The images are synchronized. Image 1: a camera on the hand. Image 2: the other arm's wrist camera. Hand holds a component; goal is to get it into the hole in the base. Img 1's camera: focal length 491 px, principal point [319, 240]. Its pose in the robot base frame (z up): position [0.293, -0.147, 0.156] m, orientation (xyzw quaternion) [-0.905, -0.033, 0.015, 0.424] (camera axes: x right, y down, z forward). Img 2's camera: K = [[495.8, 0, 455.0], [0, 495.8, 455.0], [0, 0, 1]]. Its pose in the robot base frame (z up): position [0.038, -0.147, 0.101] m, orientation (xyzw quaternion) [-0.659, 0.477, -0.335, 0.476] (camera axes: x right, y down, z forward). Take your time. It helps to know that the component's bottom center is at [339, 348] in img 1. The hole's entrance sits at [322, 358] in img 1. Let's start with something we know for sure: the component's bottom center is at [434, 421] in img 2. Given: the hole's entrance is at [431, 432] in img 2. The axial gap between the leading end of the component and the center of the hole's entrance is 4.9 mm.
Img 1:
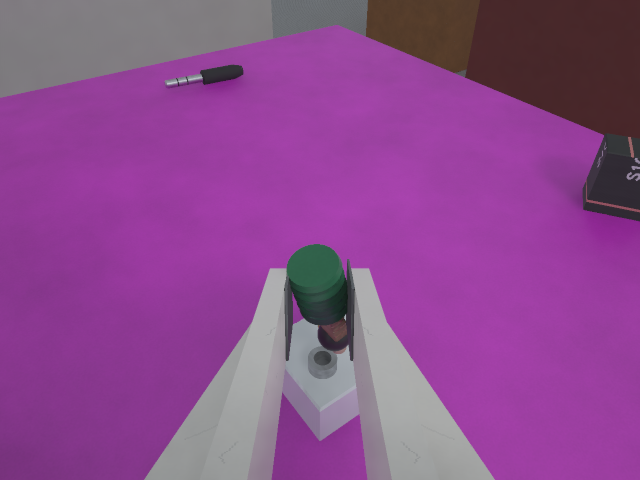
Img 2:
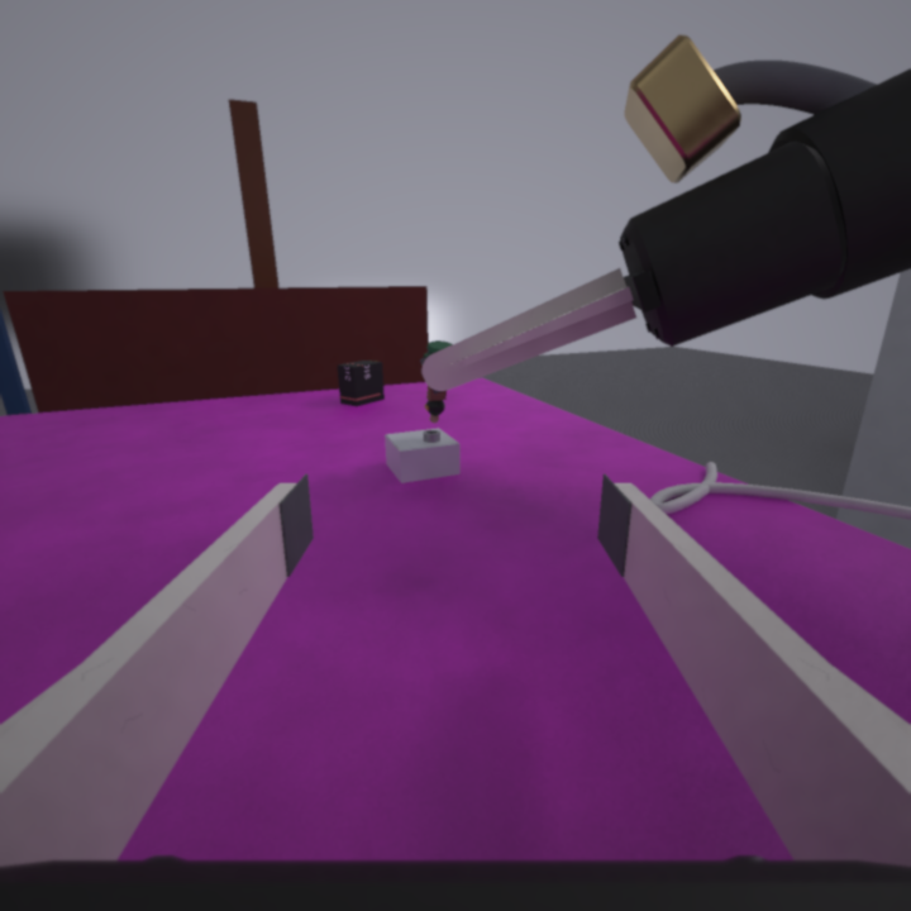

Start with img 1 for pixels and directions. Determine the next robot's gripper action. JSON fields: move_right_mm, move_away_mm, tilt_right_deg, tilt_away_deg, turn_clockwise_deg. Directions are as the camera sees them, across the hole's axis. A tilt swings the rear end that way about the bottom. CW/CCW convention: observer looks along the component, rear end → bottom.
{"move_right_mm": -5.4, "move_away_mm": -0.3, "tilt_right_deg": 10, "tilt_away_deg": 10, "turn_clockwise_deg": 0}
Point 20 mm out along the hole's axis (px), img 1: [322, 317]
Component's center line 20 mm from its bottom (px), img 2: [437, 388]
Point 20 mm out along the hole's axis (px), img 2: [430, 397]
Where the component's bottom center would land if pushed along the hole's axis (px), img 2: [434, 429]
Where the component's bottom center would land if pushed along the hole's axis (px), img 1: [338, 357]
